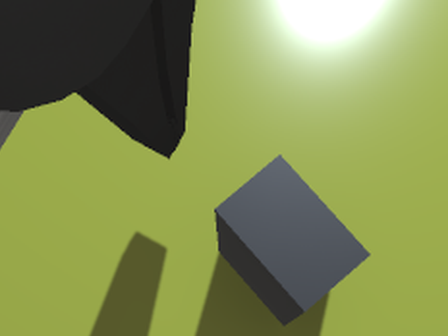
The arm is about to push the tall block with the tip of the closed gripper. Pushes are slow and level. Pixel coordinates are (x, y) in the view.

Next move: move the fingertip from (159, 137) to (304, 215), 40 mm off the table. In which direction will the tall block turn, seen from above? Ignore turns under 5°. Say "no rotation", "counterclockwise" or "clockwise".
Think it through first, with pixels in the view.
In the view, it goes mostly right.
The center of mass is at (282, 253).
The push's line passes above the center of mass.
Pushing right, above the center of mass, turns it clockwise.
Answer: clockwise
